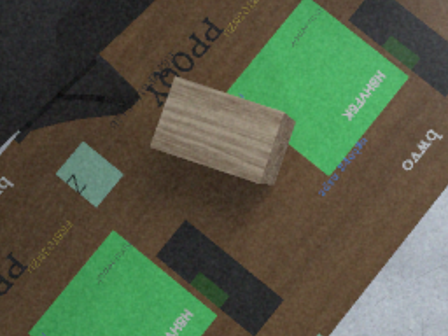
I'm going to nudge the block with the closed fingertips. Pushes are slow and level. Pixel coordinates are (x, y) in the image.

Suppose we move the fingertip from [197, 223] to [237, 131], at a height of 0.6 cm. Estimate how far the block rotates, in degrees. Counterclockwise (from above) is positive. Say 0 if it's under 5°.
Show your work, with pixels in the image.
In the image, it goes mostly up.
The center of mass is at [227, 133]. Projected to the push's height, it's at [234, 136].
The push's line passes through the center of mass.
Pushing up, through the center of mass, slides it with almost no turn.
Answer: 0
